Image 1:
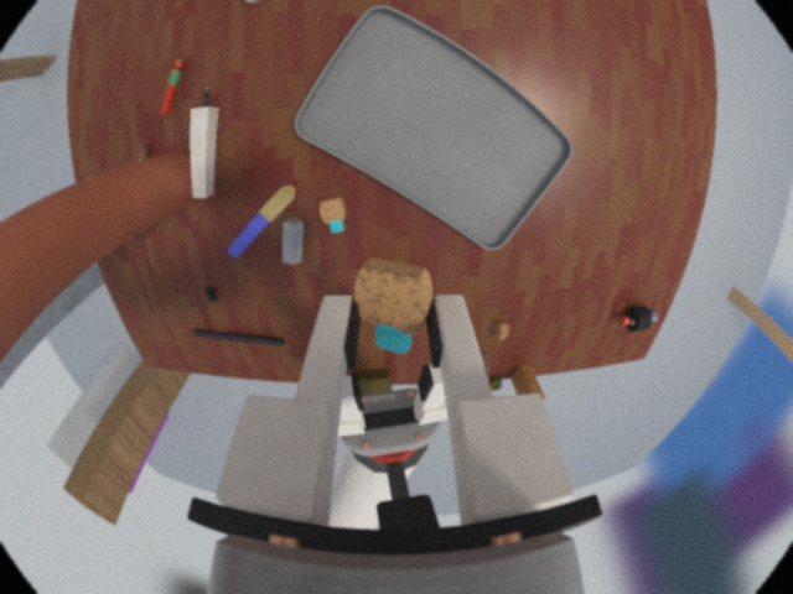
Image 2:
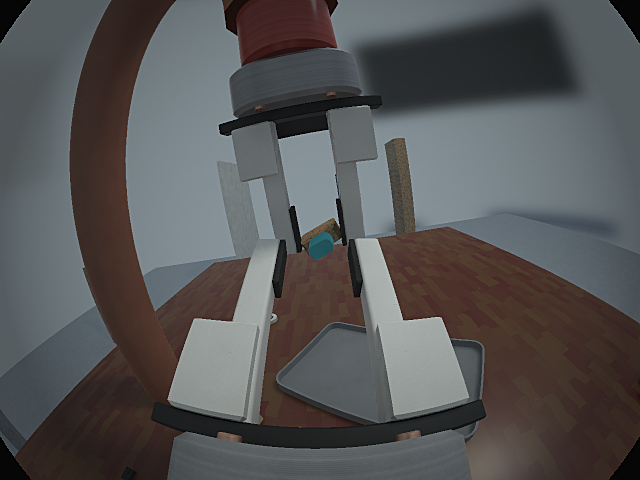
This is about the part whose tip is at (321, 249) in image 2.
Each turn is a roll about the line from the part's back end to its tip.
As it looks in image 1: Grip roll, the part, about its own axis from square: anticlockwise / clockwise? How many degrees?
Clockwise, 22 degrees
